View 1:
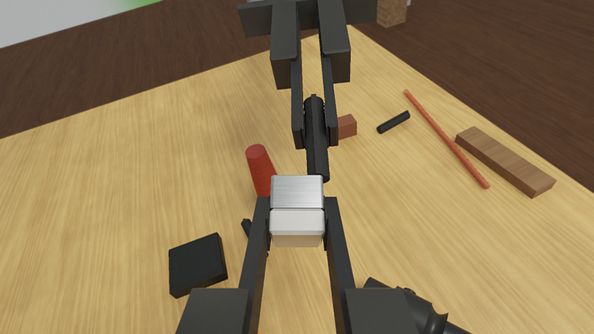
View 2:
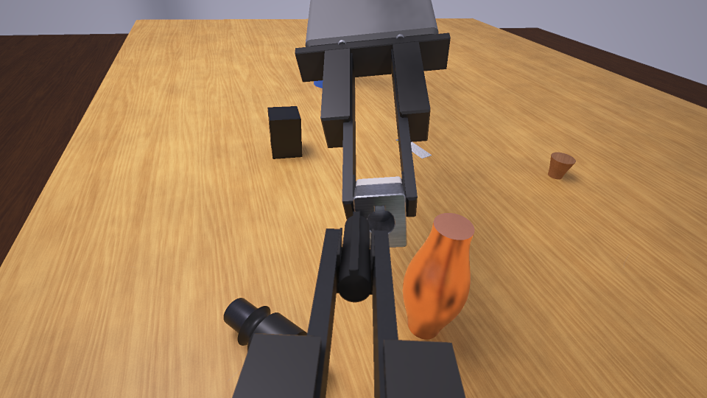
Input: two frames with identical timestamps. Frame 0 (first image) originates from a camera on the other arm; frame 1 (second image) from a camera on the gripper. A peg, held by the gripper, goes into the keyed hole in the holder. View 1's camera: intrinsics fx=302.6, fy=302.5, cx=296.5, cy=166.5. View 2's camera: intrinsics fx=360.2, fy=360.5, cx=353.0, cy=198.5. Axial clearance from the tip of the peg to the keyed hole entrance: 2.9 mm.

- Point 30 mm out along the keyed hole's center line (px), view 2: (381, 260)
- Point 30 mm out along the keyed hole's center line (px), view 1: (296, 128)
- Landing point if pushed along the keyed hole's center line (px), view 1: (319, 186)
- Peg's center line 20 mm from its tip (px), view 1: (316, 141)
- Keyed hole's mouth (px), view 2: (380, 222)
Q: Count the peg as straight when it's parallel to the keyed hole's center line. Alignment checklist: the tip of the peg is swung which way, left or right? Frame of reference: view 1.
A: right
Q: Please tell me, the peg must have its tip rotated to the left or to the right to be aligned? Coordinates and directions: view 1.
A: To the left.
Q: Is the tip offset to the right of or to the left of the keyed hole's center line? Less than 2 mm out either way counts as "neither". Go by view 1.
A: Right
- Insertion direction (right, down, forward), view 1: [0.00, 0.89, -0.45]
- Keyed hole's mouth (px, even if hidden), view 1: (296, 186)
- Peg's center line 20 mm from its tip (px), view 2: (356, 250)
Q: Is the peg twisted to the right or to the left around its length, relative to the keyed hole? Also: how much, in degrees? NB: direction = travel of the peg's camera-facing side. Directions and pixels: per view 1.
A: 3° left
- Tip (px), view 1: (318, 179)
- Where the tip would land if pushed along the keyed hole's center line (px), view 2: (357, 223)
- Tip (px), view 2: (357, 226)
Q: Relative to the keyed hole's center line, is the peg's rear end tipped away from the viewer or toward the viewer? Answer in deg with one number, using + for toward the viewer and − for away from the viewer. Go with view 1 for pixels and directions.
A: 0
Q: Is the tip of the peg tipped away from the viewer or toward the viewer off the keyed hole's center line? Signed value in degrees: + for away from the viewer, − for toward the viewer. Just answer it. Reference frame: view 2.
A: 0
